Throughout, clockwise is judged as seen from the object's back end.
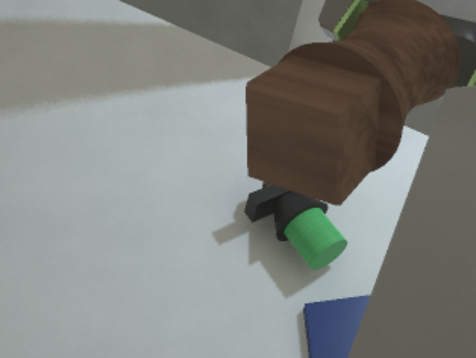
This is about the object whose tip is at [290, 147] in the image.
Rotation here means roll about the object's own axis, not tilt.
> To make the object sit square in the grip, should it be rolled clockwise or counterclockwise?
counterclockwise
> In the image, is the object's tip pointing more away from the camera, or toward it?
toward
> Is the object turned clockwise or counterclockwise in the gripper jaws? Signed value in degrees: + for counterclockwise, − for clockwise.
-15
